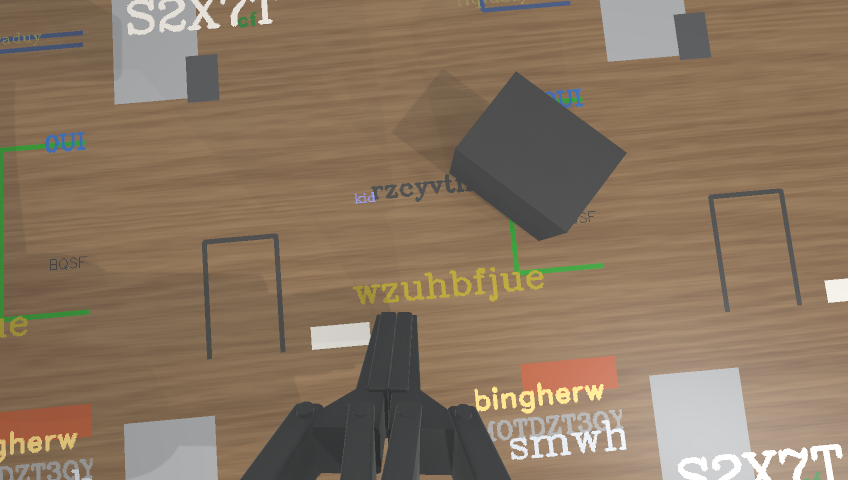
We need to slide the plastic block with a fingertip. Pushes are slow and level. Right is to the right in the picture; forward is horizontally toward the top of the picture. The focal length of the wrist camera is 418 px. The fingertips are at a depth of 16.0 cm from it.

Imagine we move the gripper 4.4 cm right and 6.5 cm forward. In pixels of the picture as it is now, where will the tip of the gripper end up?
(509, 167)

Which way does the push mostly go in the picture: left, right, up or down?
up

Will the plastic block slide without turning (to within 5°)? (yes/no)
no

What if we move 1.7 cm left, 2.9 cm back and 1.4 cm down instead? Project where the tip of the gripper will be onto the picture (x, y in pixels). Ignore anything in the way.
(357, 401)

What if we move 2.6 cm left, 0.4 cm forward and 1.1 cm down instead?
(335, 319)

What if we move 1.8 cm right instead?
(444, 334)

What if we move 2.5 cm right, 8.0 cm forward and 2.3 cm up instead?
(466, 108)
